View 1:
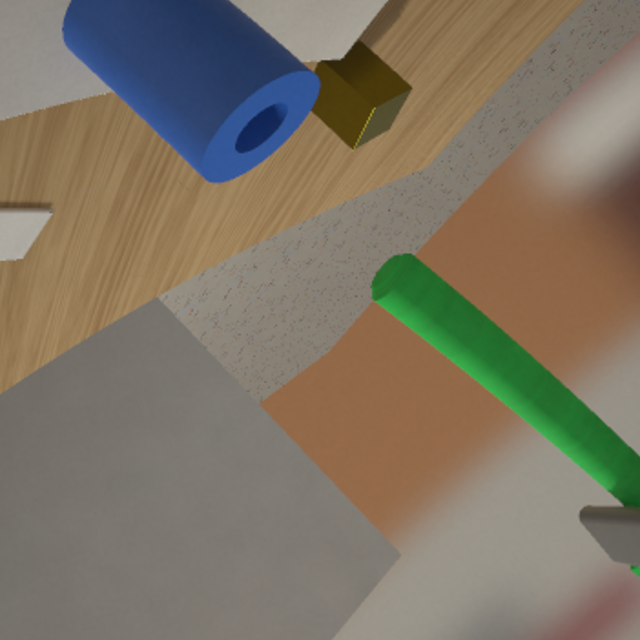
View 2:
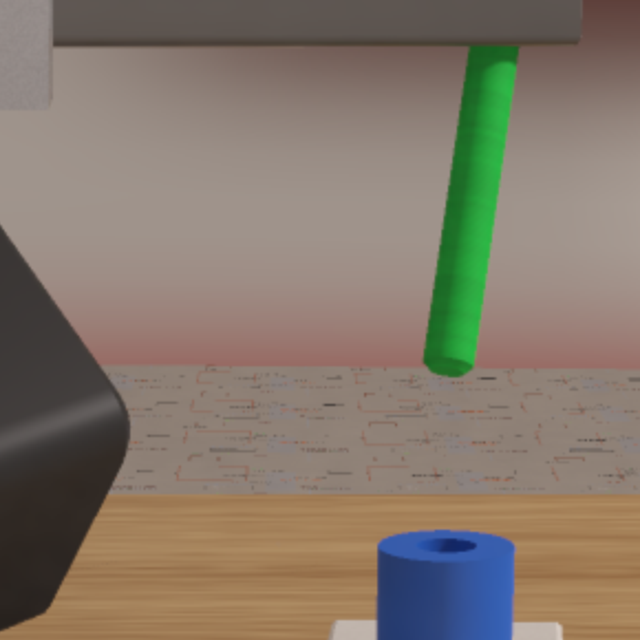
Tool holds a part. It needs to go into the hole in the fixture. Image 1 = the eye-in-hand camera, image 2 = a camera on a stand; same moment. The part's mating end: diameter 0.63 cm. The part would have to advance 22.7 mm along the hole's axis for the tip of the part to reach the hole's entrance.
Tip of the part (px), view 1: [385, 270]
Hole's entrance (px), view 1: [261, 128]
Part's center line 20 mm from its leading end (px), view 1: [515, 377]
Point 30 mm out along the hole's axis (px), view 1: [445, 312]
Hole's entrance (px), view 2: [446, 545]
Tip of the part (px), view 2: [446, 372]
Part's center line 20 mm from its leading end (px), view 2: [469, 219]
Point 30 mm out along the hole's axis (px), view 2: [451, 309]
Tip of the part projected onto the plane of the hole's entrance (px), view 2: [442, 552]
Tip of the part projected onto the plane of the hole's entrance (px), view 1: [243, 130]

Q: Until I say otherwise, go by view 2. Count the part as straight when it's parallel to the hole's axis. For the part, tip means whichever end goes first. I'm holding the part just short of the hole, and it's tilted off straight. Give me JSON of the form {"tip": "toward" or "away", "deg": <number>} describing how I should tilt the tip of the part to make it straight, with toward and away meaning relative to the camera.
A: {"tip": "away", "deg": 24.9}

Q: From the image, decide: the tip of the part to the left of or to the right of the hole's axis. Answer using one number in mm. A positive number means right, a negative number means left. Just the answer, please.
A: 0

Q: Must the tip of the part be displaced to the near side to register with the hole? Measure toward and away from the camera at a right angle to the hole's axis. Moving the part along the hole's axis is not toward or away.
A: No

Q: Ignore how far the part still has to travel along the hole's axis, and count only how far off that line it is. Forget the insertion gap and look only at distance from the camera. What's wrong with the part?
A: Too close to the camera.

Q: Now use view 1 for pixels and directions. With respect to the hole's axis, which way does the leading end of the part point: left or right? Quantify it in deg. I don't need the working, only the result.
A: Left, 7.6°

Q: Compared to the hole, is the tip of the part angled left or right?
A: Left.
